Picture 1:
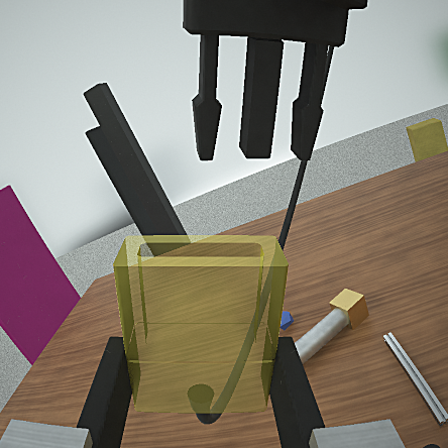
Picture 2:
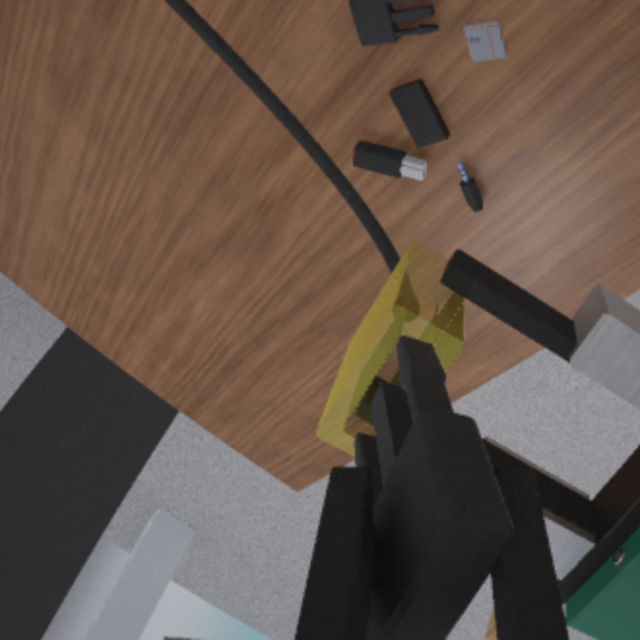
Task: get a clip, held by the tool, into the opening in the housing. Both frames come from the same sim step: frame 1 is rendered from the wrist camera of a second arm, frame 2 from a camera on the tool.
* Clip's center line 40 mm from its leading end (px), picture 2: (426, 564)
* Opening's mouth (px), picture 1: (200, 249)
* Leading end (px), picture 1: (254, 154)
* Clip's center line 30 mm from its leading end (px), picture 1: (267, 10)
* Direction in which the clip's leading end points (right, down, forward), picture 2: [-0.17, -0.46, 0.87]
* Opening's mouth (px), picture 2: (386, 391)
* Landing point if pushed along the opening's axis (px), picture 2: (402, 345)
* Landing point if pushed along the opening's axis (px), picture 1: (249, 245)
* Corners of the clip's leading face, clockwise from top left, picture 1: (196, 149), (300, 149), (310, 160), (200, 160)
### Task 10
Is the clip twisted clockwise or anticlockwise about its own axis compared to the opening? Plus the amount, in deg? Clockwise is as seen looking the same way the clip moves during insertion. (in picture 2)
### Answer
Anticlockwise, 8 degrees
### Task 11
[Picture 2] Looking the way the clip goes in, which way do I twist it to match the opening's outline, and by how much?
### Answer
Clockwise, 8°
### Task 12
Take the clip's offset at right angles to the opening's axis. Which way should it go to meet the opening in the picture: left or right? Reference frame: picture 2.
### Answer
Left
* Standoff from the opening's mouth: 21 mm
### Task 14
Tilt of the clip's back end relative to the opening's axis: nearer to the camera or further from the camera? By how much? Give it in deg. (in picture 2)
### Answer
Further, 2 degrees
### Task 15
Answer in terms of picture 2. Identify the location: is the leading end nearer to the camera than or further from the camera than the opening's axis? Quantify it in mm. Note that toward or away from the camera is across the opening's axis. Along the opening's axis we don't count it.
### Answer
Nearer, 11 mm
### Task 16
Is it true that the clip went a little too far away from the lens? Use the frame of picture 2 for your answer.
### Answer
No
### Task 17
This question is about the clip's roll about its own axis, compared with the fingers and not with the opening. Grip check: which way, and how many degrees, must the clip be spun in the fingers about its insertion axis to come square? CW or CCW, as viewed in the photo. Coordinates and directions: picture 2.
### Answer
CCW 23°
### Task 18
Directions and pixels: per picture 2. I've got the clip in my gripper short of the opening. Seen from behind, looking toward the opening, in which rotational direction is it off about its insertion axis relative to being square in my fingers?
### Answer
Clockwise
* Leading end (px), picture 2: (391, 395)
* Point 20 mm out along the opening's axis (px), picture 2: (374, 443)
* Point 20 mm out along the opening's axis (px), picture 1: (200, 160)
